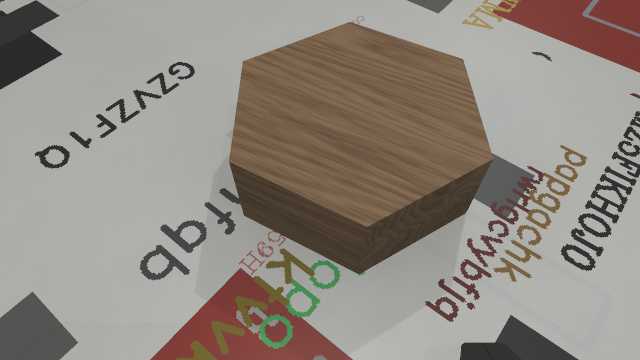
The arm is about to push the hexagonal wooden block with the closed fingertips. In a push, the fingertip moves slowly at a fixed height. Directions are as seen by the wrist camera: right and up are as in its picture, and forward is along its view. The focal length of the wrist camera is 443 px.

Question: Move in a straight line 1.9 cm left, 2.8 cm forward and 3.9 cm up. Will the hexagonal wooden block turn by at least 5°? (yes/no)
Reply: no

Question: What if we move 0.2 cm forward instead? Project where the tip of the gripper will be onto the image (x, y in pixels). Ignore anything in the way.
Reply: (476, 347)

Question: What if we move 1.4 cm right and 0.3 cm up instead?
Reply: (539, 337)
